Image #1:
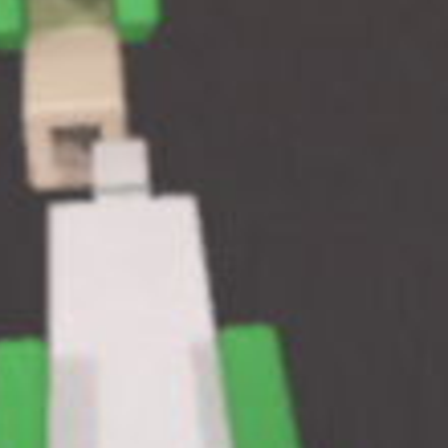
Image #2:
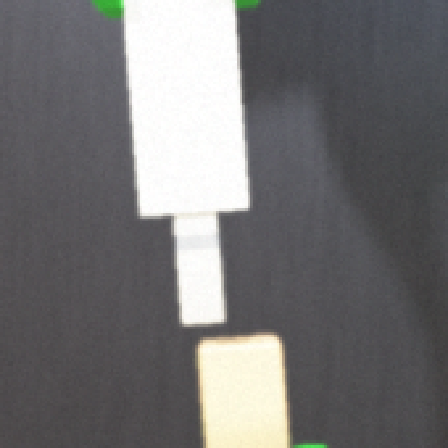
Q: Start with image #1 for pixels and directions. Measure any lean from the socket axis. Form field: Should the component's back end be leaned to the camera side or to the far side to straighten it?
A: The back end should be leaned 5.3° to the far side.
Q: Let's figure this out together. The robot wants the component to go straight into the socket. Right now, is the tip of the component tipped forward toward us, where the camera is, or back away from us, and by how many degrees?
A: Back away from us, 5.3 degrees.
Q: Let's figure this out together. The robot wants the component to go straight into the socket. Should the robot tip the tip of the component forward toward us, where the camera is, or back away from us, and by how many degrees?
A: Forward toward us, 5.3 degrees.
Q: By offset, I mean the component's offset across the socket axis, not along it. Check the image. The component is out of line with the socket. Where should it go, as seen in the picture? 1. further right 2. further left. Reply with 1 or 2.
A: 2
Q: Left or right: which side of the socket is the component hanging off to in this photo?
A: right
